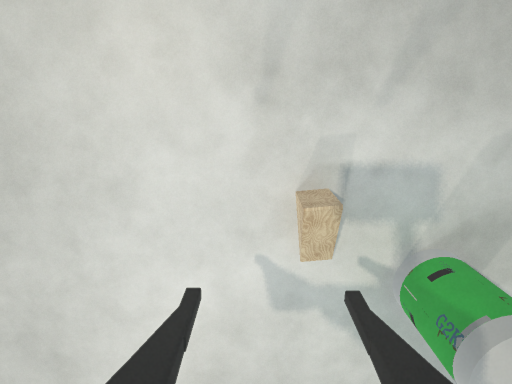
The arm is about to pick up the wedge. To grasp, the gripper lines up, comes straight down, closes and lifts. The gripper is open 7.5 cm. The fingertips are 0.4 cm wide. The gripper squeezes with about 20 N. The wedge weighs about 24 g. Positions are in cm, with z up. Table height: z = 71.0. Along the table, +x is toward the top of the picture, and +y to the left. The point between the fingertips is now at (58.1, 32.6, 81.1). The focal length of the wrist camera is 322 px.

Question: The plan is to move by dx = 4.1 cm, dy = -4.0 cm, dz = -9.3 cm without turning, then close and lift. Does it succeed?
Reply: No

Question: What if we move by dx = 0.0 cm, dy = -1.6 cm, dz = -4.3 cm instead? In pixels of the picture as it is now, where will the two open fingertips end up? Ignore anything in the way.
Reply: (236, 257) and (351, 259)

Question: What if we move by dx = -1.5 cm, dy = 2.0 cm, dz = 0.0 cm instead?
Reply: (165, 317) and (305, 320)

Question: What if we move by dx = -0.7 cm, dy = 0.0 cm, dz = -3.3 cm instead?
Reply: (210, 274) and (329, 277)
